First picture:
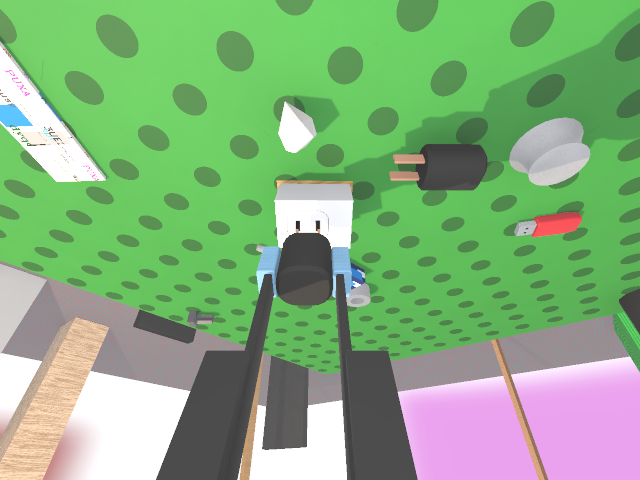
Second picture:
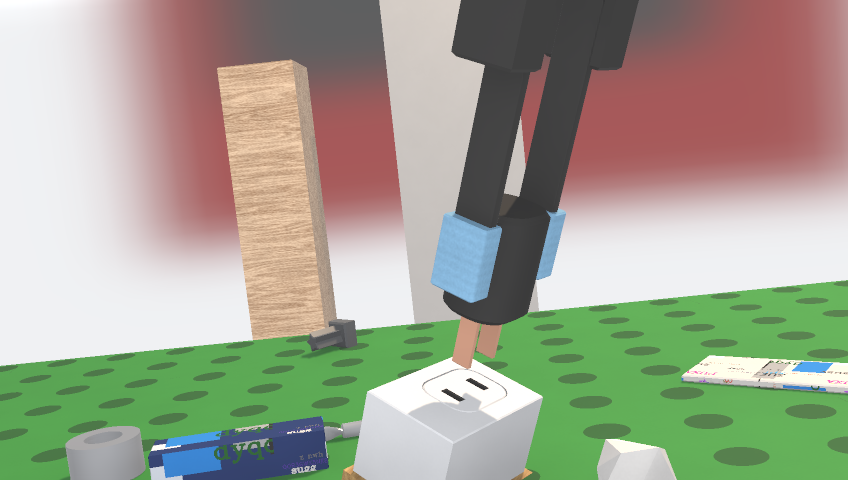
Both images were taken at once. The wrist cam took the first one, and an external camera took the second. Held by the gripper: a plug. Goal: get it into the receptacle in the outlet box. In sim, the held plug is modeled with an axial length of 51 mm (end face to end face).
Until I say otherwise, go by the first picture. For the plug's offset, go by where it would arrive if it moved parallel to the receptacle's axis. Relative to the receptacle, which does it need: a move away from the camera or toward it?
away
